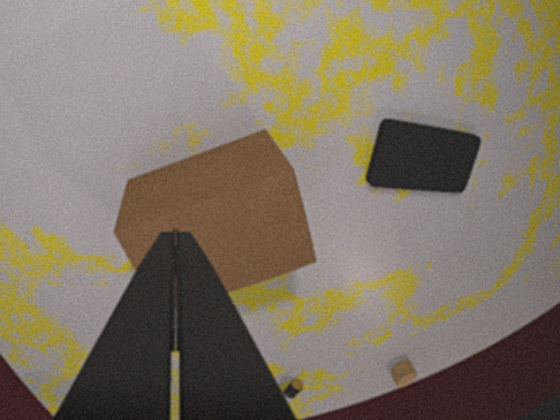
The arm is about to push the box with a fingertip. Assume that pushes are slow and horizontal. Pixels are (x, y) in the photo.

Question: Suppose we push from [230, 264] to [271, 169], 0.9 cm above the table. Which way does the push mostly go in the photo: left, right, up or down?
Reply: up

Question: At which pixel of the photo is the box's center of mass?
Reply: [215, 219]

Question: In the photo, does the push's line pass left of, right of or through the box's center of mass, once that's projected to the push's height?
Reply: Right of it

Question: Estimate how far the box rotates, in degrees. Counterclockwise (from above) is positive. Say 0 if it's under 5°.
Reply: 37
